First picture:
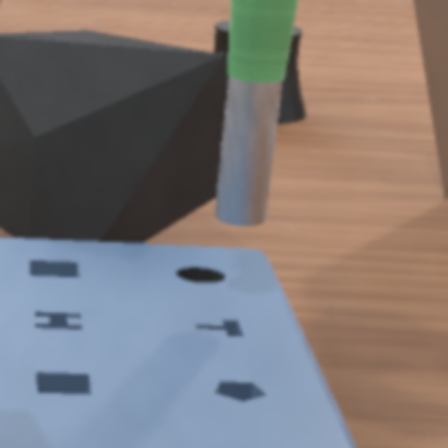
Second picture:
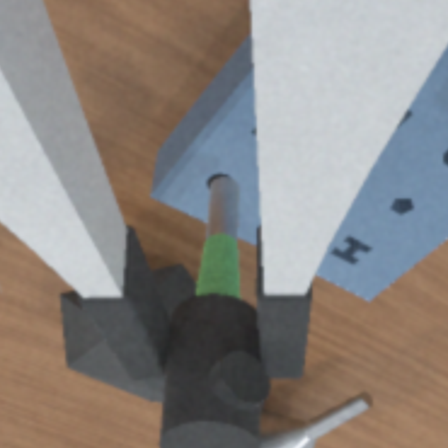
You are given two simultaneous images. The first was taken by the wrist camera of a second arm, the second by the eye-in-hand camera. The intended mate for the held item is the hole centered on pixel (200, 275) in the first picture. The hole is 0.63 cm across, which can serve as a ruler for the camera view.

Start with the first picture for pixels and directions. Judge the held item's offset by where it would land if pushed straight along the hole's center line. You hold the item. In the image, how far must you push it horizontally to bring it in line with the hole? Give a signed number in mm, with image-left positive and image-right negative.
+4.0 mm
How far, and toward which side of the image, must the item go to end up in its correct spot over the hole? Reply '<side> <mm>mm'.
left 4.0mm
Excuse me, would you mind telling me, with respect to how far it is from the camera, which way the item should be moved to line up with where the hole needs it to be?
Farther from the camera
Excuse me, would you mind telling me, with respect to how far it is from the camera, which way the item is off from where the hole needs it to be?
Too near the camera
